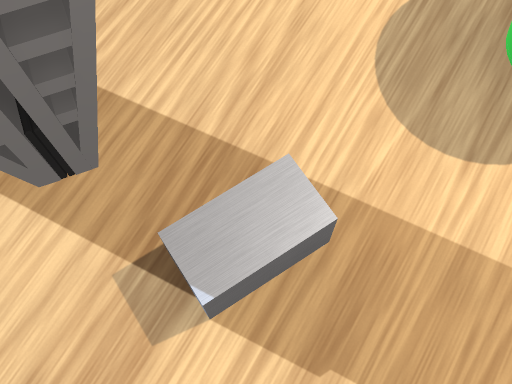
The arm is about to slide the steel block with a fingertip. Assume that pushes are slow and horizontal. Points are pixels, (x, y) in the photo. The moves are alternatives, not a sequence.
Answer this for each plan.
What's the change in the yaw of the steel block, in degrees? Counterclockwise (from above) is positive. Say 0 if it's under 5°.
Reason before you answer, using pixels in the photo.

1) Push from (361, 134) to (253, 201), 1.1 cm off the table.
Center of mass: (248, 237)
Looking along the push, its line passes 1.3 cm right of the center of mass.
Pushing on the right turns it counterclockwise.
Answer: 20

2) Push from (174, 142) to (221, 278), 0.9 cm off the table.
Center of mass: (248, 237)
Looking along the push, its line passes 1.5 cm right of the center of mass.
Pushing on the right turns it counterclockwise.
Answer: 37

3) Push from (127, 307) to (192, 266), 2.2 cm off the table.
Center of mass: (248, 237)
The line of the push goes through the center of mass.
That leaves almost no lever to turn it.
Answer: 0

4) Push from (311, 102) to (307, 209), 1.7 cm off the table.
Center of mass: (248, 237)
Looking along the push, its line passes 2.2 cm left of the center of mass.
Pushing on the left turns it clockwise.
Answer: -15

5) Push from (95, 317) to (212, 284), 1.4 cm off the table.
Center of mass: (248, 237)
Looking along the push, its line passes 1.3 cm right of the center of mass.
Pushing on the right turns it counterclockwise.
Answer: 9

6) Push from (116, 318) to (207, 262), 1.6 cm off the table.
Center of mass: (248, 237)
The line of the push goes through the center of mass.
That leaves almost no lever to turn it.
Answer: 0

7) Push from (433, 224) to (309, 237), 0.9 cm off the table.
Center of mass: (248, 237)
Looking along the push, its line passes 0.1 cm left of the center of mass.
That leaves almost no lever to turn it.
Answer: 0
